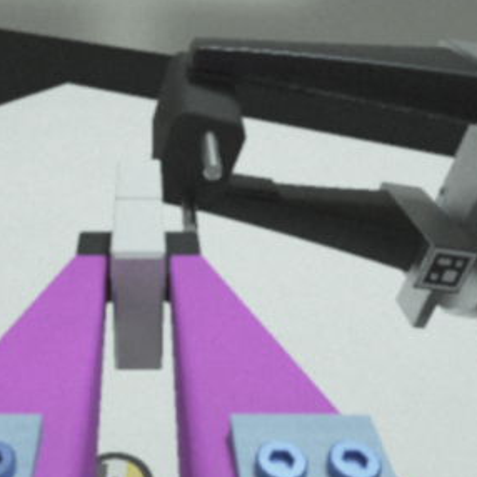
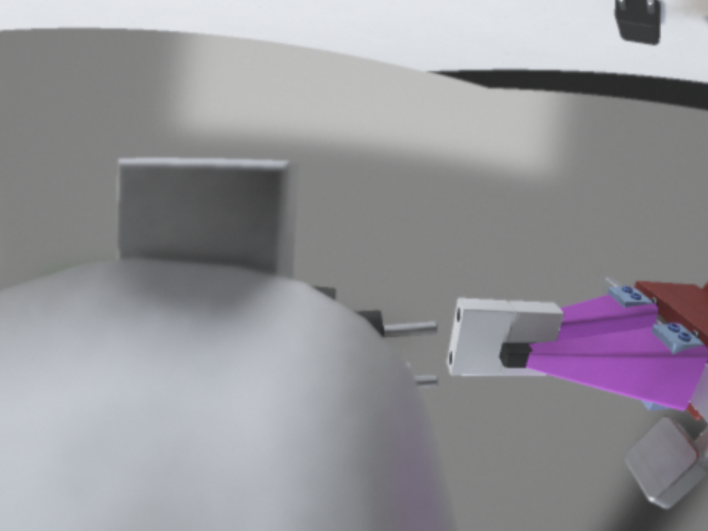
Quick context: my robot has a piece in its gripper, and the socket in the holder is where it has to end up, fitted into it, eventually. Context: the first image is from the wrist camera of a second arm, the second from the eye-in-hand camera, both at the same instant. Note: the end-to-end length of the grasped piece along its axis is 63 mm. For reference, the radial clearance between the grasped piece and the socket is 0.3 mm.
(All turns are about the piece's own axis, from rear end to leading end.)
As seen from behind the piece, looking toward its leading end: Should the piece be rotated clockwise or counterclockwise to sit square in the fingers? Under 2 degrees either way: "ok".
clockwise
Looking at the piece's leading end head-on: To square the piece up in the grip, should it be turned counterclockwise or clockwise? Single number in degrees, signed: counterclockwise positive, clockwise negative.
5
